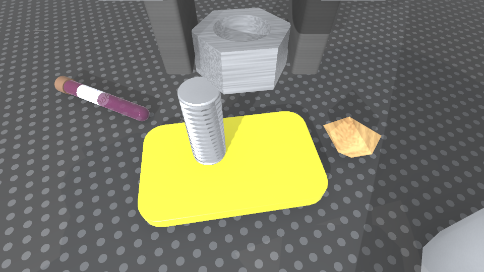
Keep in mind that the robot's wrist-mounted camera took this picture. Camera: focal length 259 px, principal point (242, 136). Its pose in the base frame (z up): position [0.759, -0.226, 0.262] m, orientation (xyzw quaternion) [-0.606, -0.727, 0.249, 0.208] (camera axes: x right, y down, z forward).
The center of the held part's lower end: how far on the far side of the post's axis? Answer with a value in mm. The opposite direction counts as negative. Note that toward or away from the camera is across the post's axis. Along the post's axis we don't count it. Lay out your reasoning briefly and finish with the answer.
Bottom at (242, 68), post at (198, 89)
Gap along the axis ≈ 12.8 mm
Pushed straight on, it lands at (242, 91)
Its miss has a component of 5.2 px nearer to the camera
Scale that way ≈ 1.51 px/mm
Offset = 5.2 / 1.51 = 3.4 mm
So: -3.4
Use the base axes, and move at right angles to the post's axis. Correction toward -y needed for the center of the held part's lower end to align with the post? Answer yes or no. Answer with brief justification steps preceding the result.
Move to the right ≈ -19.3 mm, along [-0.29, 0.96, 0.00]
Move further from the camera ≈ 3.4 mm, along [-0.96, -0.29, 0.00]
y: -19.3 × 0.96 + 3.4 × -0.29 = -19.5 mm
So: yes
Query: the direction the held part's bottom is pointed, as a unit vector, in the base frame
[0.07, 0.01, -1.00]
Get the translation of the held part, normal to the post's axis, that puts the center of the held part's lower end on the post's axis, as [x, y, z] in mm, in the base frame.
[2.3, -19.5, 0.0]
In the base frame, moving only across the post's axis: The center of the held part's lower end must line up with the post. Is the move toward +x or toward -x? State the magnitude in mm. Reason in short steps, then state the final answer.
Move to the right ≈ -19.3 mm, along [-0.29, 0.96, 0.00]
Move further from the camera ≈ 3.4 mm, along [-0.96, -0.29, 0.00]
x: -19.3 × -0.29 + 3.4 × -0.96 = 2.3 mm
So: +x, 2.3 mm
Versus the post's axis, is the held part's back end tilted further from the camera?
yes
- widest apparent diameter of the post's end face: 40 px
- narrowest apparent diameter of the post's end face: 27 px
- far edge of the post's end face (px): (198, 76)
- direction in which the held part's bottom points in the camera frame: [0.00, 0.67, 0.74]
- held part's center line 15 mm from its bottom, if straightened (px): (242, 34)
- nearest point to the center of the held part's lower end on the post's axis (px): (194, 66)
